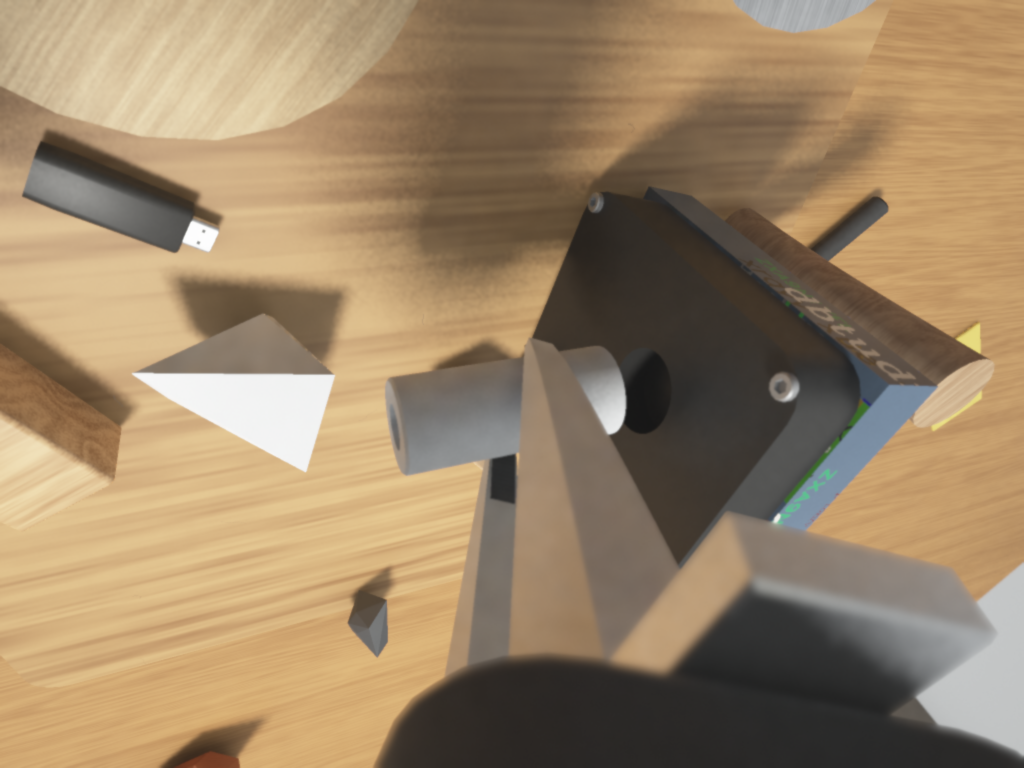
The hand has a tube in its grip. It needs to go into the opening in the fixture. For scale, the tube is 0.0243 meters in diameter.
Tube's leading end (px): (602, 389)
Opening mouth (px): (641, 390)
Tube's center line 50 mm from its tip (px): (422, 422)
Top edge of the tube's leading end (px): (596, 345)
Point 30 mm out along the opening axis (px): (550, 389)
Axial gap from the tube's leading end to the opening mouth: 13.6 mm
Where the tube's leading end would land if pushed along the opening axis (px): (641, 390)
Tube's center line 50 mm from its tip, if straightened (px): (428, 386)
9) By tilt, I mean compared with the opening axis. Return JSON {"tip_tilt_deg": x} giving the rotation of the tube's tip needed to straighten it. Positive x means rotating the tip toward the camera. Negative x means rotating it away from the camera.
{"tip_tilt_deg": -8}
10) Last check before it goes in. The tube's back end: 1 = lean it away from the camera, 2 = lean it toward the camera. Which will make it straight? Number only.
2
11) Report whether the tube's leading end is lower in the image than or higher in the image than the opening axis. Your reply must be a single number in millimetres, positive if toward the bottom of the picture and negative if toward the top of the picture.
-0.1
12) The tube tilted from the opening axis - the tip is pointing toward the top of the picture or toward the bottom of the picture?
Up
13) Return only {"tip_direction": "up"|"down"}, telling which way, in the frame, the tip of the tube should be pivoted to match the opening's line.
{"tip_direction": "down"}
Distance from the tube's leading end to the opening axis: 0.1 mm
